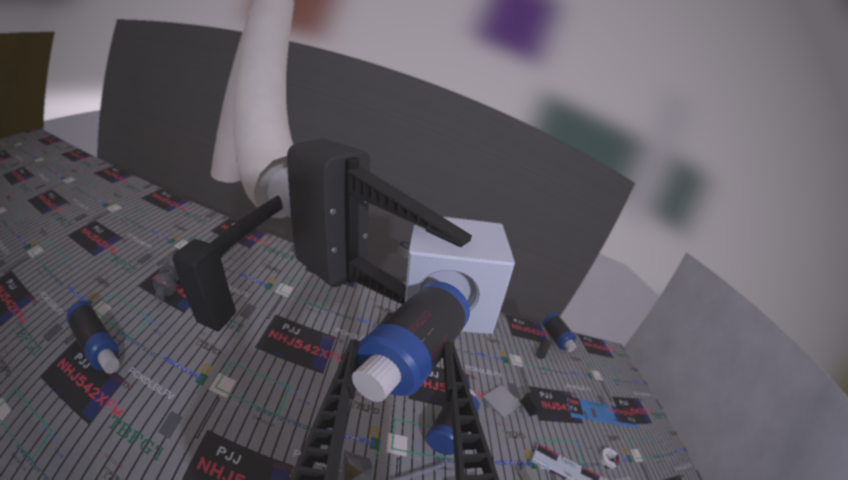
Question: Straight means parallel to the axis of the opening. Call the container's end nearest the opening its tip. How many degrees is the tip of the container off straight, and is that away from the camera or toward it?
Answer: 11°, away from the camera
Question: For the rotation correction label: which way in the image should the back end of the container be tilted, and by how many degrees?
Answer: Right, 23°
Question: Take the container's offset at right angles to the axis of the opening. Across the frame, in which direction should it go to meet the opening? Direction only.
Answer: right
